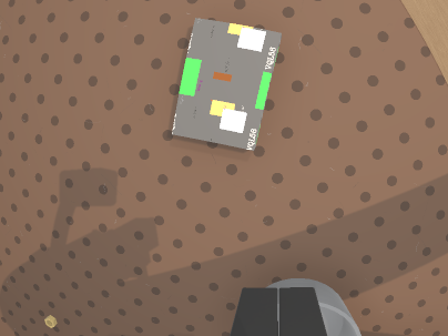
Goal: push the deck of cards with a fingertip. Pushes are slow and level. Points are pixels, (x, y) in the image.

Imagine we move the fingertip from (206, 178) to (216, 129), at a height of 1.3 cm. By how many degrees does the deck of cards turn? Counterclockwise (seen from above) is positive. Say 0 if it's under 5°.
0
